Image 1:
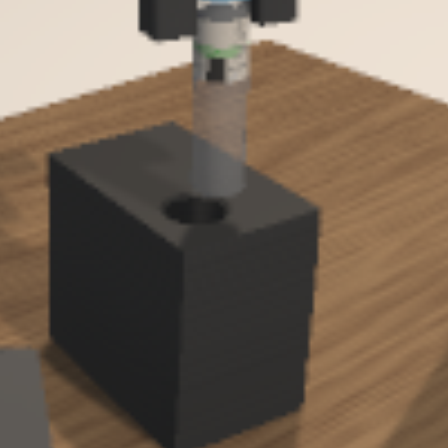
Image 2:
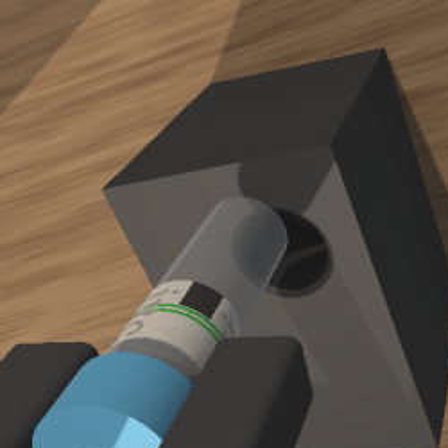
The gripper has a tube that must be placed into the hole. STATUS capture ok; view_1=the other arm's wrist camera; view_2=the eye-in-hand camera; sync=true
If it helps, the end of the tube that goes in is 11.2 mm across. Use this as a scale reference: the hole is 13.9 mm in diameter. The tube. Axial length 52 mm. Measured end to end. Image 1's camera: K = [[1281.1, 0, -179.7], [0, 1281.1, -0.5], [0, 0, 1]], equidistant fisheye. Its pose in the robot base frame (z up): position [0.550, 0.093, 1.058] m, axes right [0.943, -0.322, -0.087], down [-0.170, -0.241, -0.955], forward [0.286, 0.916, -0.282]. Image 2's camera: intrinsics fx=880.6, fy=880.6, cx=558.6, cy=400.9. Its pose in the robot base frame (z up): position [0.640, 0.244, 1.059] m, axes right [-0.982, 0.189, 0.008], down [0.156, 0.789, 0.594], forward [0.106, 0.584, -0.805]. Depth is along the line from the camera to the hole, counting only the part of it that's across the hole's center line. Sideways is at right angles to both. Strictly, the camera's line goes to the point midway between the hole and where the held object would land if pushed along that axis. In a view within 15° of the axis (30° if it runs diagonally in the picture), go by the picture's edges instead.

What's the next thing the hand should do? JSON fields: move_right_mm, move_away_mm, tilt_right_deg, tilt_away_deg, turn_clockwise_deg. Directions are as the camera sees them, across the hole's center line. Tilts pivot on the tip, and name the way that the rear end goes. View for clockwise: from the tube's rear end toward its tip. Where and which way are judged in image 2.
{"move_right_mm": 5.8, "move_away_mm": 5.8, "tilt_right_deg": 0, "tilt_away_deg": 0, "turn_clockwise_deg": 0}
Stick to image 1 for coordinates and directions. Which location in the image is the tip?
(217, 187)
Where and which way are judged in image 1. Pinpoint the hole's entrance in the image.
(195, 208)
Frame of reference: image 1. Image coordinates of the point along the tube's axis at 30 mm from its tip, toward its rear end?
(220, 50)
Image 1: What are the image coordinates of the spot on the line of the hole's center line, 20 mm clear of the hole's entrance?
(197, 122)
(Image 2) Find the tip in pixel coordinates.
(249, 230)
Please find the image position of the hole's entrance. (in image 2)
(283, 254)
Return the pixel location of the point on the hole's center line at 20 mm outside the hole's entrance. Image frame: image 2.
(248, 320)
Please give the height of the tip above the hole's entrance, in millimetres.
8.2 mm
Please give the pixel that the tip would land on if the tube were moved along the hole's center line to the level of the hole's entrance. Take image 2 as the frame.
(264, 206)
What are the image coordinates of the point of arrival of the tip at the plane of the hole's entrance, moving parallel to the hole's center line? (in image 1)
(216, 222)
